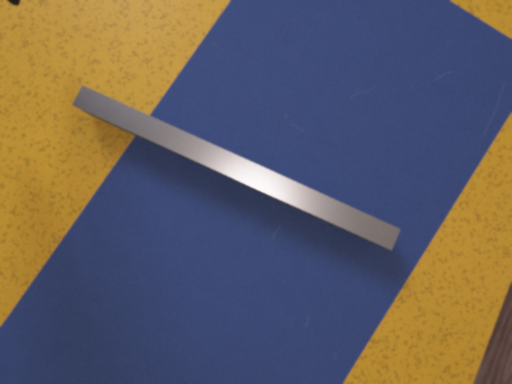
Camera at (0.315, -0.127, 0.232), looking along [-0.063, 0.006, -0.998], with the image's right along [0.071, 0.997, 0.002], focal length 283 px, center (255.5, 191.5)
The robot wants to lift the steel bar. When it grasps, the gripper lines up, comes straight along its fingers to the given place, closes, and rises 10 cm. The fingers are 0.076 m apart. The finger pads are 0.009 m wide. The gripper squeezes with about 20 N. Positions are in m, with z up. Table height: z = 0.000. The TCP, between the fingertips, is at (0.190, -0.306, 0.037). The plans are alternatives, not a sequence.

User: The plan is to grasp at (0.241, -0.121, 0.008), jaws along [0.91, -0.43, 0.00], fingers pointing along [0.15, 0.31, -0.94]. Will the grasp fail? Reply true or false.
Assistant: true

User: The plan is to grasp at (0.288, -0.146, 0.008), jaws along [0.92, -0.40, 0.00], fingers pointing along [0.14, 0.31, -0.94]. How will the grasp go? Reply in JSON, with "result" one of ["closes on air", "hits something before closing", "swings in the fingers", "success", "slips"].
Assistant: {"result": "success"}
